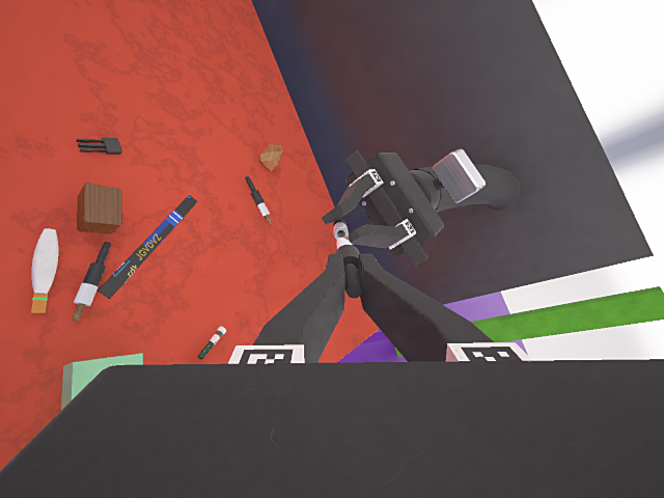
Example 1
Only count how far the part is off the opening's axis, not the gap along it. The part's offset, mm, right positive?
1.4 mm
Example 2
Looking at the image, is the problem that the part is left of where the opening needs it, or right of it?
It's right of it.
